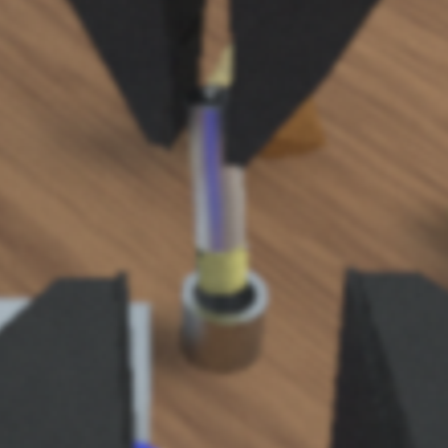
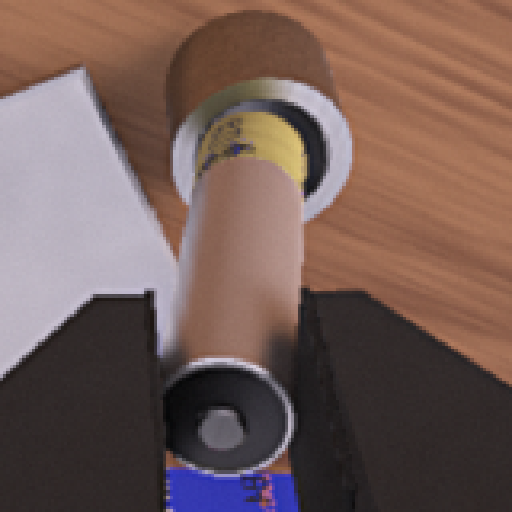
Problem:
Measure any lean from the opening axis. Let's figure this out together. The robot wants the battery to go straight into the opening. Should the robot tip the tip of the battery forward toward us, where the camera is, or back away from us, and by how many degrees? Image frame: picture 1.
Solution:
Back away from us, 8 degrees.
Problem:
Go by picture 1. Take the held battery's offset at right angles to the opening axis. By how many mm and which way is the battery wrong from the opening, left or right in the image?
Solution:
0.8 mm left
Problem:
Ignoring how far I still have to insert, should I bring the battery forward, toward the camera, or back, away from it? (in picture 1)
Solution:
I should bring it forward.
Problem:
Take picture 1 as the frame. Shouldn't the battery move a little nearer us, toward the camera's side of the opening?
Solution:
Yes
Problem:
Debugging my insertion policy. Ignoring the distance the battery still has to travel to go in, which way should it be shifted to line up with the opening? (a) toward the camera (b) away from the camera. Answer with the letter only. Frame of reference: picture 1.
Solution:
a
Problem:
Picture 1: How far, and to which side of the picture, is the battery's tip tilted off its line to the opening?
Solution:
6° to the right
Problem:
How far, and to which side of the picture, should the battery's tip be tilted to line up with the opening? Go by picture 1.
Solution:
6° to the left
